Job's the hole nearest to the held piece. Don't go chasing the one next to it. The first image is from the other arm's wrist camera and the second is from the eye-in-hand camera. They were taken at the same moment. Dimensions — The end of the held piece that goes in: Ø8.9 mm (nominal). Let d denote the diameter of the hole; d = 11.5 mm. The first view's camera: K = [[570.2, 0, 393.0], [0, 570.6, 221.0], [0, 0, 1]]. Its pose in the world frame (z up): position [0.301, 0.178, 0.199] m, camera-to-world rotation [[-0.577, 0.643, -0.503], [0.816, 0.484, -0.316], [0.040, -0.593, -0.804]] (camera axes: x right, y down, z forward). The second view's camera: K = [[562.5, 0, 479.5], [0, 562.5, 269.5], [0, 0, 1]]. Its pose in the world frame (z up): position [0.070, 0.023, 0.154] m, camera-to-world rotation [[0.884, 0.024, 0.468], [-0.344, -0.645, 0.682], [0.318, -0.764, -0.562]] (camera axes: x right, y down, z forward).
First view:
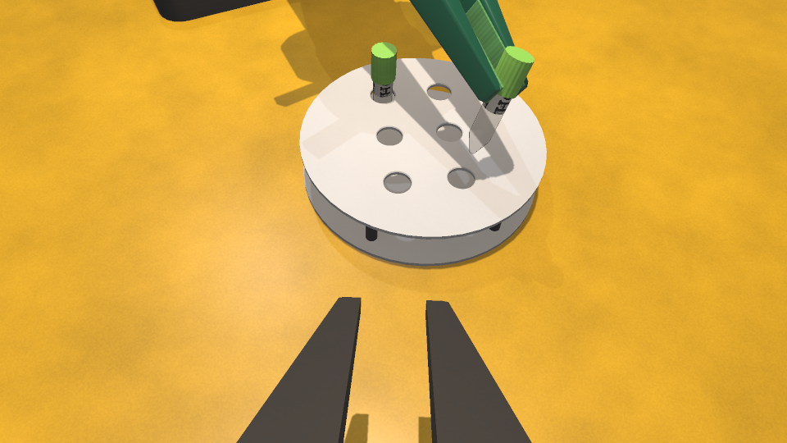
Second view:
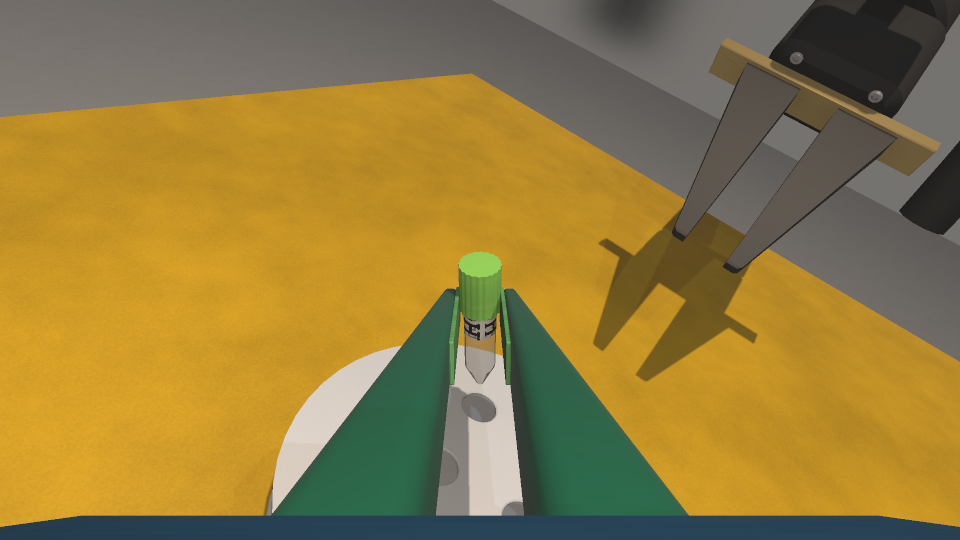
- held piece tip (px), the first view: [471, 152]
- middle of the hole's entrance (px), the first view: [461, 177]
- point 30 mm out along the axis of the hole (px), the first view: [472, 124]
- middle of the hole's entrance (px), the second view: [479, 406]
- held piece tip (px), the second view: [480, 381]
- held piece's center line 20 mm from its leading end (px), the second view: [480, 333]
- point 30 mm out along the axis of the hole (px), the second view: [512, 340]
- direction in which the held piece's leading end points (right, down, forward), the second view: [0.00, 0.80, 0.60]
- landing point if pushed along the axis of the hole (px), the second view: [467, 406]
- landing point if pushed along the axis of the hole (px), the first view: [467, 172]

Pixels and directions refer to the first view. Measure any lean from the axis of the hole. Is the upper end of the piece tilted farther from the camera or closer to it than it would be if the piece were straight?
farther

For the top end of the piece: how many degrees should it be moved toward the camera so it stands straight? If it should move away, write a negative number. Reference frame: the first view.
+14°

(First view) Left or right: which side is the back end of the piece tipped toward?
Right

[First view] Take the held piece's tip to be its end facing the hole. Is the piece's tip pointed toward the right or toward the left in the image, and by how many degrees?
Toward the left, 12°

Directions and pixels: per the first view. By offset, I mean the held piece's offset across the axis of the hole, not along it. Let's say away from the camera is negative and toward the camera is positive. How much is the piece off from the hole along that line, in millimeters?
-3.6 mm

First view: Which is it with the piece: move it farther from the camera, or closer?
Move it closer to the camera, 3.6 mm.

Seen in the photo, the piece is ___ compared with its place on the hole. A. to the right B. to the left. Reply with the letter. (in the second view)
B
